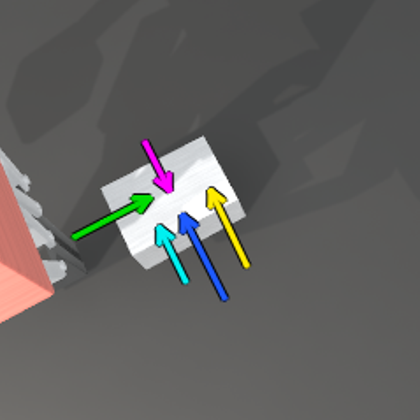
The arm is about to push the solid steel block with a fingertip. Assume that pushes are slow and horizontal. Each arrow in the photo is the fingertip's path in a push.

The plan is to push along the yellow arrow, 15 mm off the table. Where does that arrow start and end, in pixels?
From [246, 265] to [210, 190]

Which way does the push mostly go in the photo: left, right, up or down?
up

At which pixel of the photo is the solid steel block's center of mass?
[175, 202]

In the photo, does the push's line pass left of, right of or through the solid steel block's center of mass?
Right of it

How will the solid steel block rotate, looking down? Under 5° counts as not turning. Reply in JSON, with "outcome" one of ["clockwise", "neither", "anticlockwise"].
{"outcome": "anticlockwise"}
